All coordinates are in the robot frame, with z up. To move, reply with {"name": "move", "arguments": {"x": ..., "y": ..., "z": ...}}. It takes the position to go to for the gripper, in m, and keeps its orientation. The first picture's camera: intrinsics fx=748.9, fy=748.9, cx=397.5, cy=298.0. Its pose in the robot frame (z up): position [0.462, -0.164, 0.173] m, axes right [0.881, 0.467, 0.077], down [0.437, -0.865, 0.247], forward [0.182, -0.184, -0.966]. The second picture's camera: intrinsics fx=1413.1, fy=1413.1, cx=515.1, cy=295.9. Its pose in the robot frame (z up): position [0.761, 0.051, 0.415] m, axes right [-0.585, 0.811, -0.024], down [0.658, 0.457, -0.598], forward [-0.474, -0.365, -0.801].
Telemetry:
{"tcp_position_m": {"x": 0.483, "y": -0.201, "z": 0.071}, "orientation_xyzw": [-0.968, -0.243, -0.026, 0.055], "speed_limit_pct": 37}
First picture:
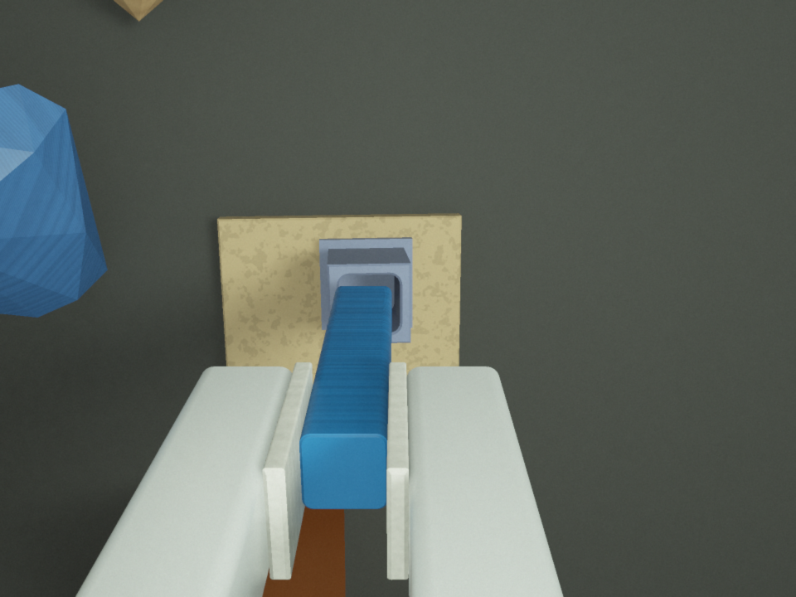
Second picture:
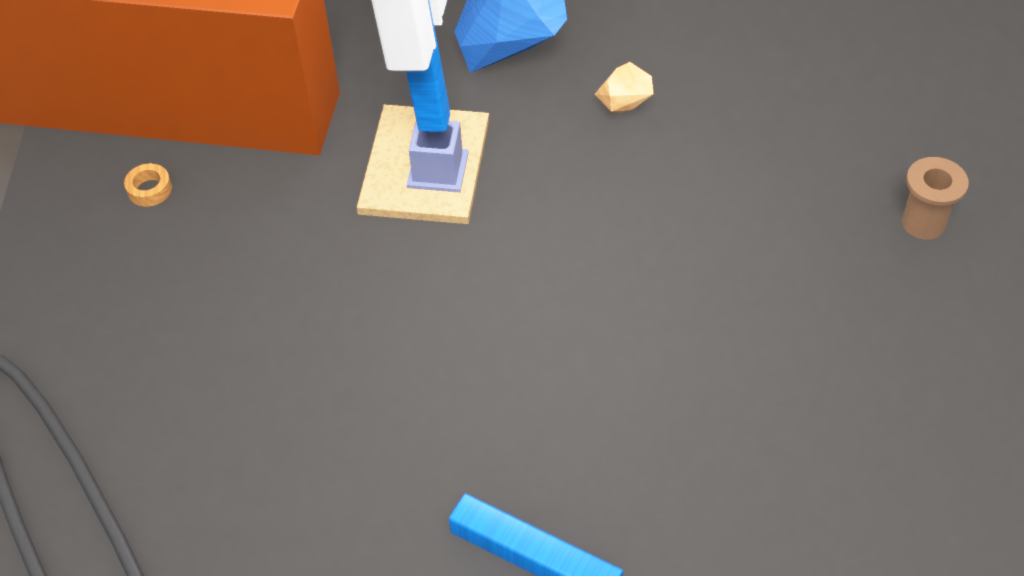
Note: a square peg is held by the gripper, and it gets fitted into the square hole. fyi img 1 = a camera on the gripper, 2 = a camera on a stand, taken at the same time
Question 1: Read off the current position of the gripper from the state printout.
{"x": 0.483, "y": -0.201, "z": 0.071}
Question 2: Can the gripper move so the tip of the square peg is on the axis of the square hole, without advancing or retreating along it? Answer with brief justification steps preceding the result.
Now at {"x": 0.483, "y": -0.201, "z": 0.071}
Move by {"x": 0.001, "y": 0.001, "z": 0.000}
x: 0.483 + 0.001 = 0.484
y: -0.201 + 0.001 = -0.200
z: 0.071 + 0.000 = 0.071
=> {"name": "move", "arguments": {"x": 0.484, "y": -0.200, "z": 0.071}}
